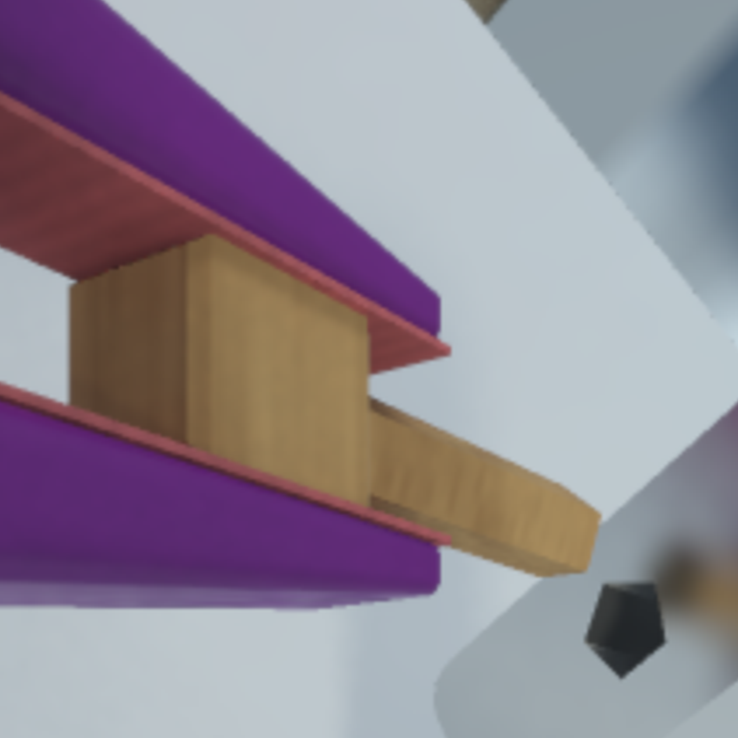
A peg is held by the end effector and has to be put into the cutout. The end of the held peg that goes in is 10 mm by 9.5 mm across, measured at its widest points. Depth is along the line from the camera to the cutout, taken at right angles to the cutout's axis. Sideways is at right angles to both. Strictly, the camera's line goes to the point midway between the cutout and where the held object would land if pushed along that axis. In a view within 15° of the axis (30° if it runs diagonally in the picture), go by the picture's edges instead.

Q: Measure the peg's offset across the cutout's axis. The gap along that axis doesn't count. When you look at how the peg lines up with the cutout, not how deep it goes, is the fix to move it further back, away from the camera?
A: No

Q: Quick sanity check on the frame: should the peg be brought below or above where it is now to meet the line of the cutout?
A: Below

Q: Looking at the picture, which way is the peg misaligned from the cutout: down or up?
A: Up

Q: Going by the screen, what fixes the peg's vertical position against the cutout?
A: Bring it lower
